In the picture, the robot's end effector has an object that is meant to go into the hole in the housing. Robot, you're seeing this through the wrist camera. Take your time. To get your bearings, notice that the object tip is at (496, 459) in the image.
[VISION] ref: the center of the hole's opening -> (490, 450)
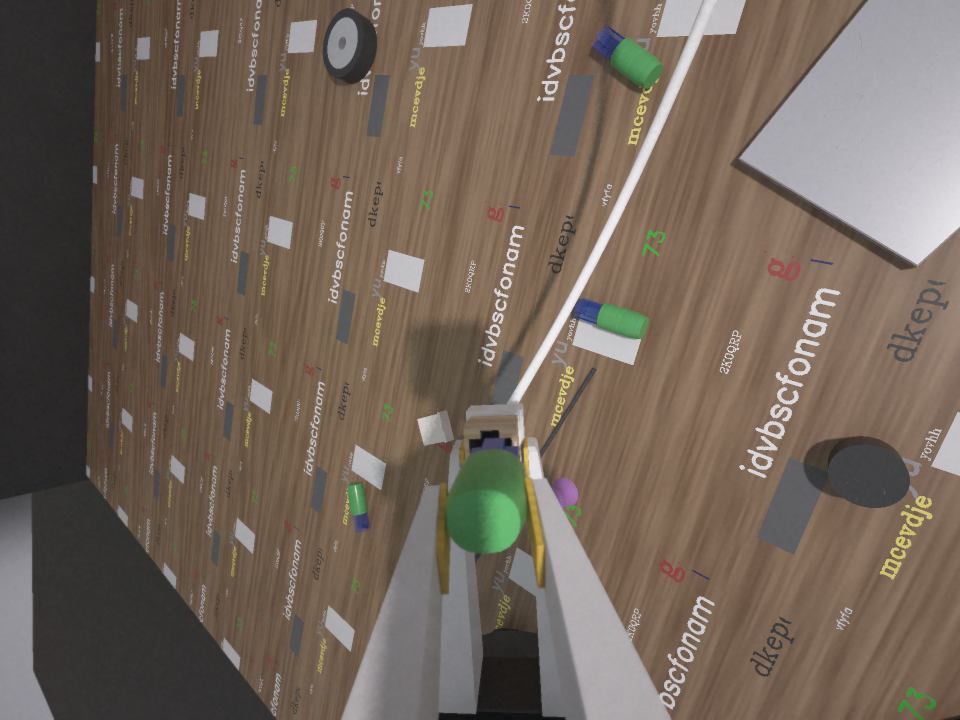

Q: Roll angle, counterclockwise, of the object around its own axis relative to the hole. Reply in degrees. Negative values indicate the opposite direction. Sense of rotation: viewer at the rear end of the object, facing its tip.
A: 1
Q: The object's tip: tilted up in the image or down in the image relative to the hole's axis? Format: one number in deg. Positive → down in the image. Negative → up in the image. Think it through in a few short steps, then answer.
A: Tip at (496, 459)
30 mm back along its center line: (487, 500)
If it were straight, that would be at (484, 500)
The difference has a component of 0.2 px down in the image
At about 5.17 px/mm, that's 0.2 / 5.17 = 0.0 mm
Its rear end leans asin(0.0 / 30) = 0° that way
Final answer: 0
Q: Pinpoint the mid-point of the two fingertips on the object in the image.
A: (487, 498)
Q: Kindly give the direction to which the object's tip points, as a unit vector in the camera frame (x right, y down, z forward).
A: [0.09, -0.05, 0.99]
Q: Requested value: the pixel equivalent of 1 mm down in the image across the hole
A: 3.6
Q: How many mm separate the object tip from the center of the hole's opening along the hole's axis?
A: Hard to tell from nearly end-on: roughly 1 to 16 mm. A side view would settle it.
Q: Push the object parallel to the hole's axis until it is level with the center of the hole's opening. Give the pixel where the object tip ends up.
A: (499, 449)
